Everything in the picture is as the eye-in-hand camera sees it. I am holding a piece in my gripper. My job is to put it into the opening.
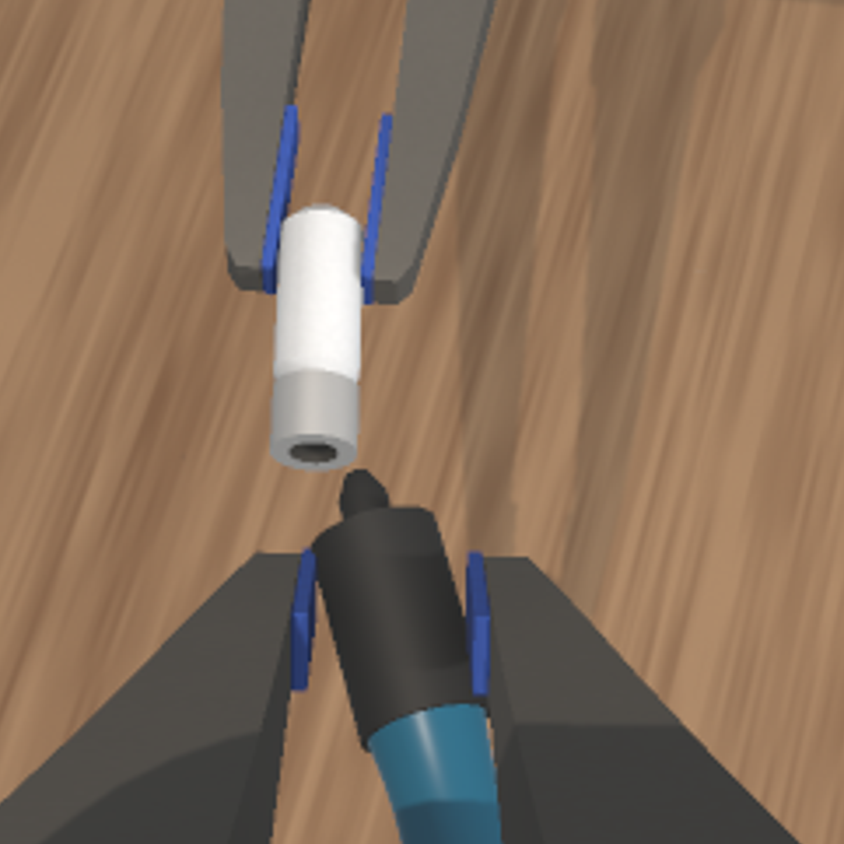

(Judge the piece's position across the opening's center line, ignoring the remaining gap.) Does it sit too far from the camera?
No.
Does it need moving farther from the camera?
Yes.
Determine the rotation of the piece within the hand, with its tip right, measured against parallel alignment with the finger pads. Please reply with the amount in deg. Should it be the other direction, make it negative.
-16
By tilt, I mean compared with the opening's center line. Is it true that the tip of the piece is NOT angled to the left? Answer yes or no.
no
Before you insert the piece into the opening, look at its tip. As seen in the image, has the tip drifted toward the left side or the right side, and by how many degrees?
The left side, 16 degrees
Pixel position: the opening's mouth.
(313, 452)
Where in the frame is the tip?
(356, 474)
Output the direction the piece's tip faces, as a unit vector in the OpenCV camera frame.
[-0.26, -0.86, 0.43]
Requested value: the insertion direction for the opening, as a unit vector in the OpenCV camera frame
[0.01, -0.89, 0.45]
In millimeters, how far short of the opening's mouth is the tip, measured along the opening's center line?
11.1 mm
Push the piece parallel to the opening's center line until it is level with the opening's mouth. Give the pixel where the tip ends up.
(359, 347)
